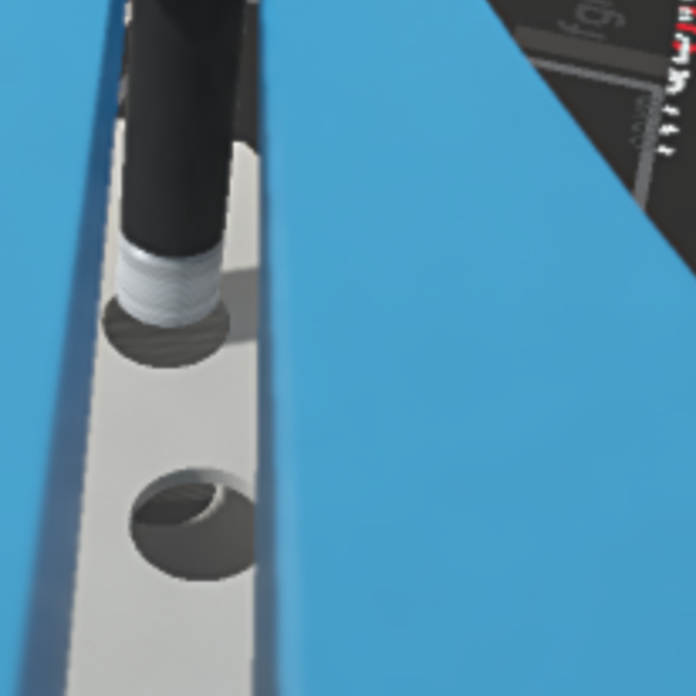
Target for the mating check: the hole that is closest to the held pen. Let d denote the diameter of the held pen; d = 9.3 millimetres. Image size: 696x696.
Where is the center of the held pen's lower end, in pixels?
[166, 301]
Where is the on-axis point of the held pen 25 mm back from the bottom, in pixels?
[184, 66]
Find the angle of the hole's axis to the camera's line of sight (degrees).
43°
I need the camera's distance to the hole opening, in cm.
14.0 cm
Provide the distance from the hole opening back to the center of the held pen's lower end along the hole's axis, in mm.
1.9 mm
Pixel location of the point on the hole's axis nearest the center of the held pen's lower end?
[166, 307]
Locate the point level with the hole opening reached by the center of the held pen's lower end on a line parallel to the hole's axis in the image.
[166, 315]
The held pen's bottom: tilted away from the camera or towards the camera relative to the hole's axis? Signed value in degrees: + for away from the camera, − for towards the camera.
-6
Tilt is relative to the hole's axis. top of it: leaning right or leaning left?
right
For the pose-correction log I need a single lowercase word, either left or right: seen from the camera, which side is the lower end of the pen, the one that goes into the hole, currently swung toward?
left
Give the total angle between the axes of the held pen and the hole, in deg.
6°
